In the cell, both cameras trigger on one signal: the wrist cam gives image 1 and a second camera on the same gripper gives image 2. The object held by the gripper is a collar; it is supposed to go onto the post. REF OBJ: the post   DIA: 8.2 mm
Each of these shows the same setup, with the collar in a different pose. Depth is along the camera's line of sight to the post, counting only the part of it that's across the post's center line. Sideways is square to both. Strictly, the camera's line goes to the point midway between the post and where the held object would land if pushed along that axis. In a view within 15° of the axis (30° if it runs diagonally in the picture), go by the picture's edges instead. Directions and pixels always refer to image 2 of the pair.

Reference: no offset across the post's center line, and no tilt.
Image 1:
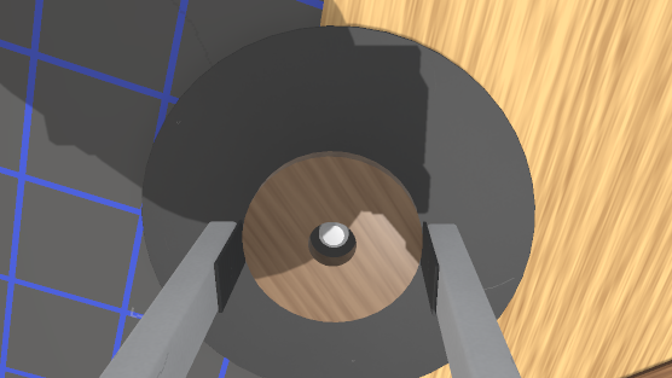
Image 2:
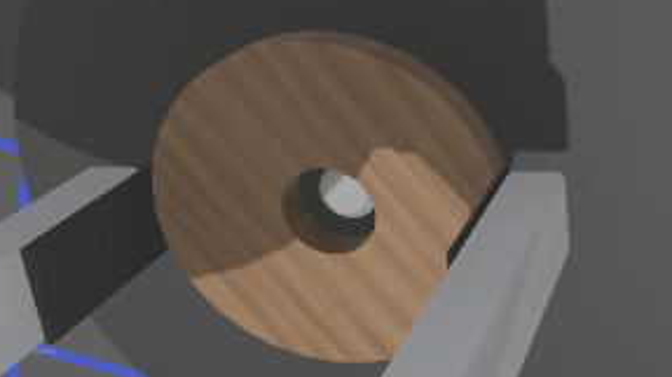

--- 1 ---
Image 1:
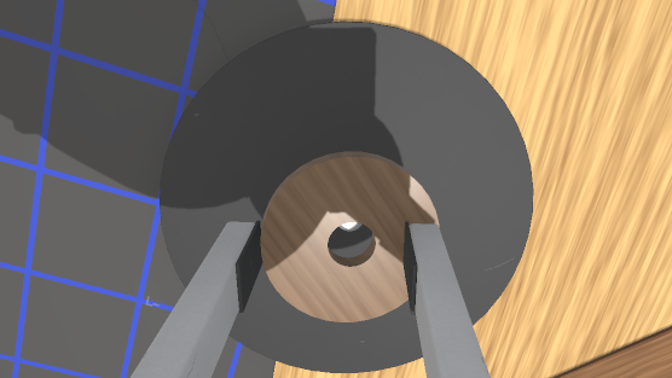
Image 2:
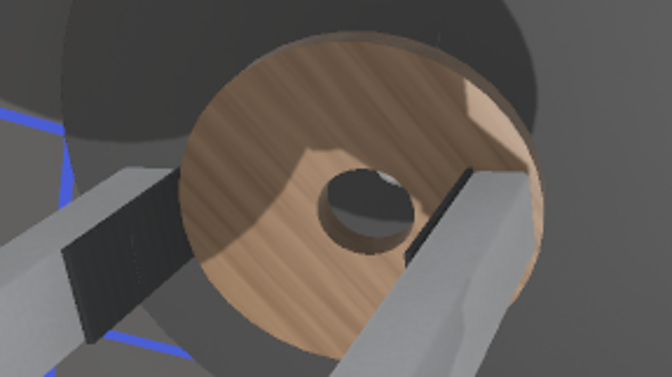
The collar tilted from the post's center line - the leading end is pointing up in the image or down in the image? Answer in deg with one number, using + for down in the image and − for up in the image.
0
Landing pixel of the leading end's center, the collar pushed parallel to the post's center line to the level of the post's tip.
(395, 168)

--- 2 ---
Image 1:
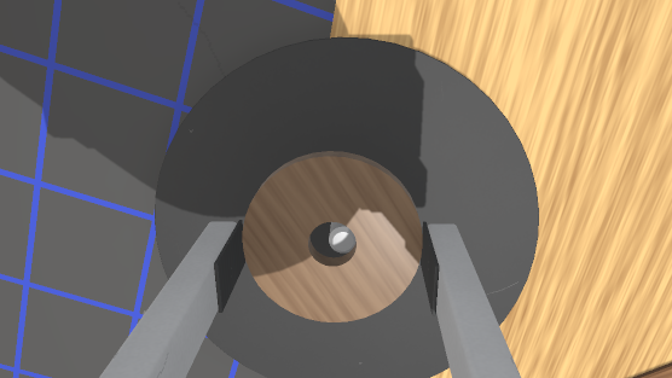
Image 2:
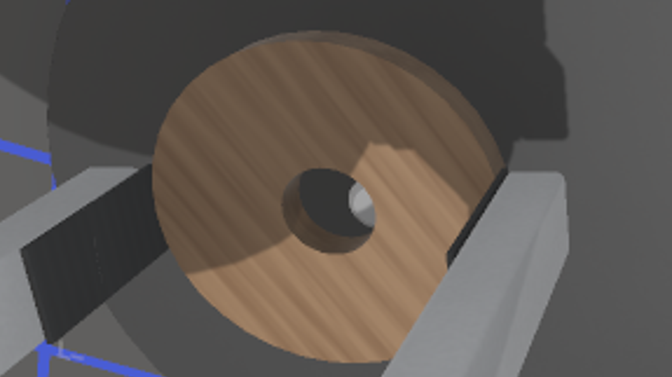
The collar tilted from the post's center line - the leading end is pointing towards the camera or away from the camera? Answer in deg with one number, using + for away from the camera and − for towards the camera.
0
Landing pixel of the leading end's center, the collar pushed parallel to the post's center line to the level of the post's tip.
(353, 186)

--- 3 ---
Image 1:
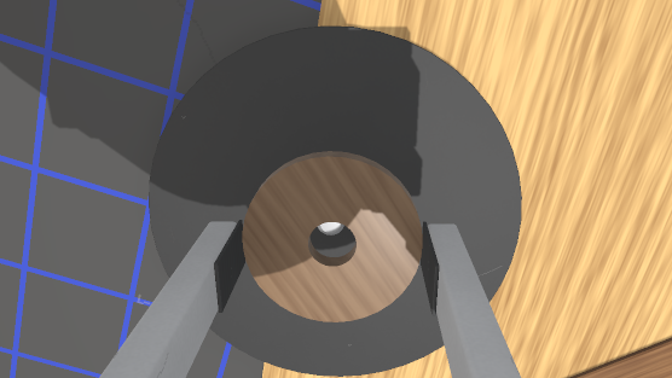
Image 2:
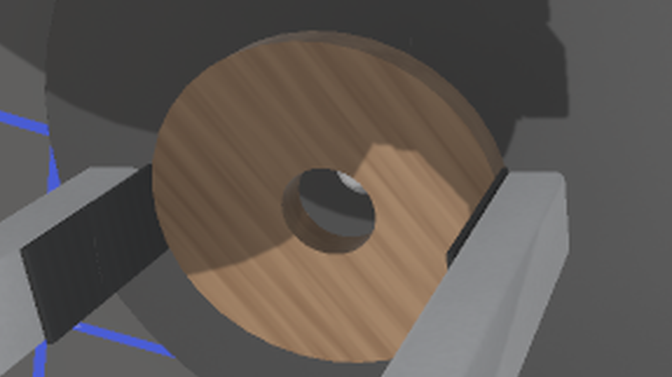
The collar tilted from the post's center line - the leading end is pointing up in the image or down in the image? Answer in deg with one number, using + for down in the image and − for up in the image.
0
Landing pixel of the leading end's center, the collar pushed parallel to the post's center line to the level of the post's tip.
(369, 169)

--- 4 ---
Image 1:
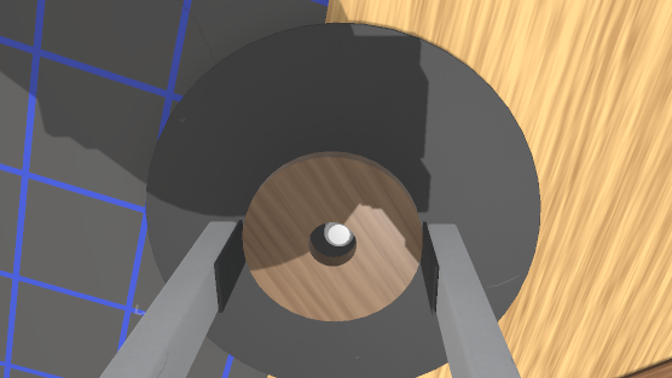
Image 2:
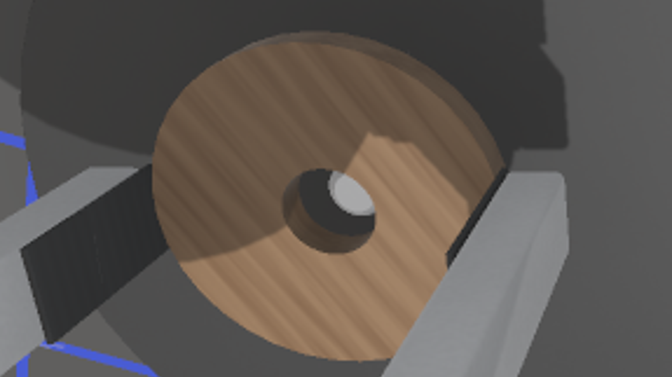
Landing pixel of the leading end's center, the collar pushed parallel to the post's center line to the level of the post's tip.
(344, 194)
